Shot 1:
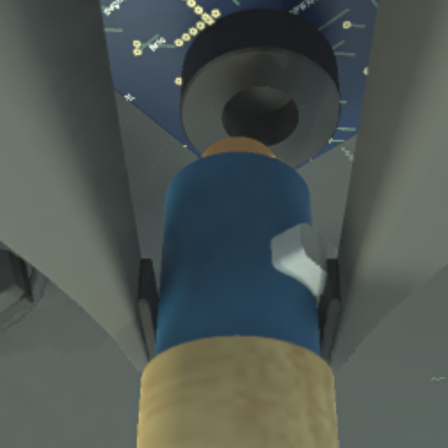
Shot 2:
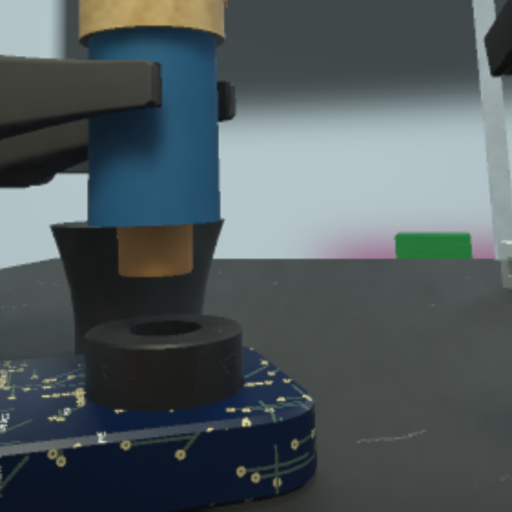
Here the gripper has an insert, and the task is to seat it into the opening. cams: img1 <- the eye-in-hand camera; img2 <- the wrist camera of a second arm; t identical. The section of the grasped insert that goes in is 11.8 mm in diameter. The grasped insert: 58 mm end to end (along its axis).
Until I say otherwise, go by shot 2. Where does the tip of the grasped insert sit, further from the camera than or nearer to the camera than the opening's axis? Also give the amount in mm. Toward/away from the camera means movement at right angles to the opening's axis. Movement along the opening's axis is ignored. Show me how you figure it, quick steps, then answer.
Shot 2: leading end at (155, 272), opening at (164, 328)
Shot 1: leading end at (238, 165), opening at (260, 118)
Let g be the gap along the axis, d the offset away from shot 2's camera, and s the offset to the right in shot 2
s ≈ -1.3 mm
In shot 2 it looks 8.3 mm out along the axis: 0.98 g + 0.19 d = 8.3
In shot 1 it looks -3.5 mm across the axis (right is positive): 0.87 d + 0.5 s = -3.5
Solving: g = 9.1 mm, d = -3.3 mm
=> nearer, 3.3 mm
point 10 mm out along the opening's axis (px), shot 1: (261, 166)
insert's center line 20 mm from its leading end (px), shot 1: (237, 273)
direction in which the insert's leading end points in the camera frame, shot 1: [0.00, -0.88, 0.47]
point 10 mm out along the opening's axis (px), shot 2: (163, 264)
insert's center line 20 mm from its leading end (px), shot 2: (154, 145)
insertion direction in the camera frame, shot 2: [0.03, 0.99, -0.16]
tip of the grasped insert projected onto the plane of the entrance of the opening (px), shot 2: (156, 332)
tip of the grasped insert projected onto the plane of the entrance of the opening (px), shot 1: (238, 121)
